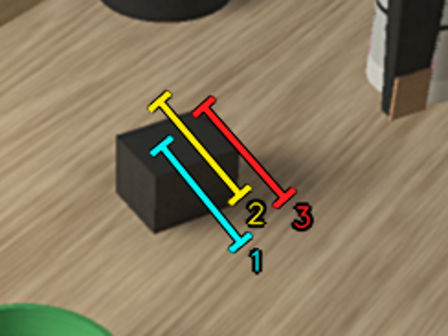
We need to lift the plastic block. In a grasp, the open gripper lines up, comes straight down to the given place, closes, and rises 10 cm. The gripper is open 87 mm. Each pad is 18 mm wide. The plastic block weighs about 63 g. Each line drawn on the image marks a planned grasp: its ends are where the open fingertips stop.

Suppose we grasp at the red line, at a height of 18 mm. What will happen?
The fingers miss it, and close on air.
